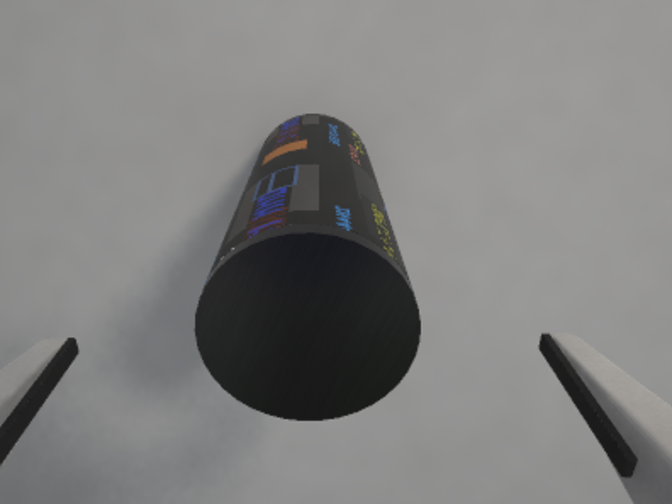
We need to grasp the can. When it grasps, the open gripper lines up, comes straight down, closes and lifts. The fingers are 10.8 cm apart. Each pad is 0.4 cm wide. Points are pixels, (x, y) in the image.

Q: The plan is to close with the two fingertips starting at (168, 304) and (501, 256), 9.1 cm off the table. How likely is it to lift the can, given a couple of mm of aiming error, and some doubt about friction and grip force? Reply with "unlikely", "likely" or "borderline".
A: borderline
